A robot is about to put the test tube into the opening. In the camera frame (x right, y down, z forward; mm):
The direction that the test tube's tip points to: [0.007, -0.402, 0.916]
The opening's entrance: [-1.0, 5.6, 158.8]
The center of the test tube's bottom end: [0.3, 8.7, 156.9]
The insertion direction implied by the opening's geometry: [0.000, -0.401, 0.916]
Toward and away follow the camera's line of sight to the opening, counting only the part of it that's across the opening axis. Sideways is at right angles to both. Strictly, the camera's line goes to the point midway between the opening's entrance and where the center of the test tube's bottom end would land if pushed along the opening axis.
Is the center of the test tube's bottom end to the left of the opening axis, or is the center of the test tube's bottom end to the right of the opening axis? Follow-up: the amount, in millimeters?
Right, 1.3 mm
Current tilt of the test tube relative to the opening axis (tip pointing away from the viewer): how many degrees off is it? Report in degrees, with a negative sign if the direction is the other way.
-0.1
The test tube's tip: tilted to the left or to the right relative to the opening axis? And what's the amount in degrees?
Right, 0.4°
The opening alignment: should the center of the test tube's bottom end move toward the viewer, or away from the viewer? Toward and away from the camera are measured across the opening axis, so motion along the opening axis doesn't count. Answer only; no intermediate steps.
Toward
